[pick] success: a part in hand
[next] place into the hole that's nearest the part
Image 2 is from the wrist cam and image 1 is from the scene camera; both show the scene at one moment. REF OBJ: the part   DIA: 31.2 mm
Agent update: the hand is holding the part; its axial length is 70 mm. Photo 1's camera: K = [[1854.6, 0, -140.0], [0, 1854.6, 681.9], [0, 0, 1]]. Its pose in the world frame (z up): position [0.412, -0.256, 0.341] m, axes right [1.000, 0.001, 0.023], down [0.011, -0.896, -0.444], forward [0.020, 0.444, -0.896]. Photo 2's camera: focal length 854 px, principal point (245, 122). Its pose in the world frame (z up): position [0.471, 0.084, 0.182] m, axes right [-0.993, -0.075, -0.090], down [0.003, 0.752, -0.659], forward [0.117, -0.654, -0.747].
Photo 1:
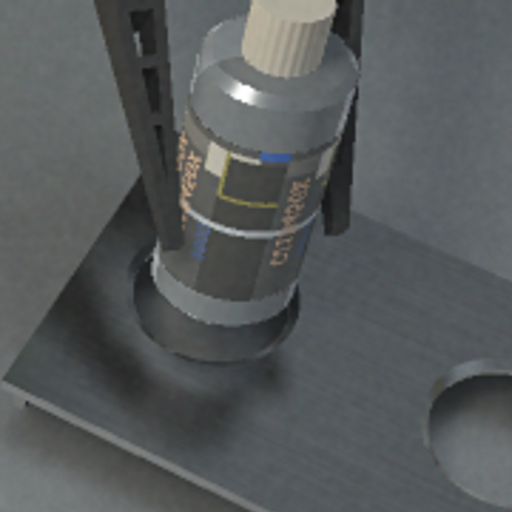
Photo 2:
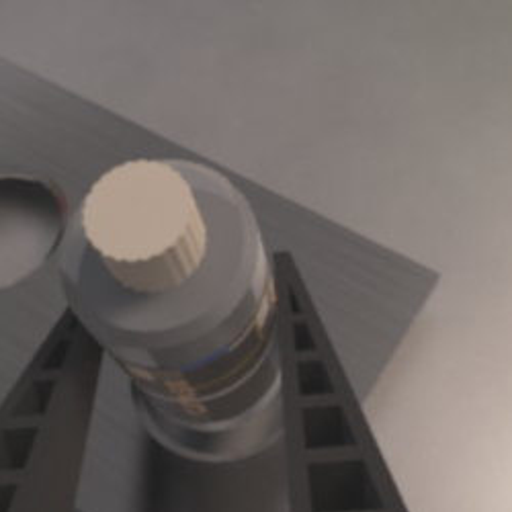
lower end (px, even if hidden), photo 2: (214, 355)

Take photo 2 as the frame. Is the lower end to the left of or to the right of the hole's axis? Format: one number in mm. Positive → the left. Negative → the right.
1
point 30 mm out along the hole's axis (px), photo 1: (240, 202)
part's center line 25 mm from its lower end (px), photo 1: (245, 191)

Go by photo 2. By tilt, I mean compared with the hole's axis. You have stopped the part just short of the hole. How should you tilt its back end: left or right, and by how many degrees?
Right, 4.2°

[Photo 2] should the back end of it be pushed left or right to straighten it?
right
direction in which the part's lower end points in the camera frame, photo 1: [-0.04, 0.59, 0.81]
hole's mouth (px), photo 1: (212, 293)
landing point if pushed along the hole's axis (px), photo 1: (217, 295)
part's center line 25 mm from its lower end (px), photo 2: (193, 316)
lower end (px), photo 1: (221, 282)

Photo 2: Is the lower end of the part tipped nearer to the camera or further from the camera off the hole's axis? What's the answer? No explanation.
further

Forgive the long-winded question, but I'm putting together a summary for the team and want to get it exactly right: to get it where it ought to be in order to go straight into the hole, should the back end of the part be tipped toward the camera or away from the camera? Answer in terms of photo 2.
Away
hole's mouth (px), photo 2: (220, 368)
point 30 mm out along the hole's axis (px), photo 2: (202, 297)
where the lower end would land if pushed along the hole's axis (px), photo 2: (216, 365)

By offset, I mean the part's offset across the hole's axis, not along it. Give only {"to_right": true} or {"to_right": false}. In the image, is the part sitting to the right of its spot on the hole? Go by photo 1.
{"to_right": true}

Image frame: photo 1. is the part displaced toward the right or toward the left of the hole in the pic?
toward the right
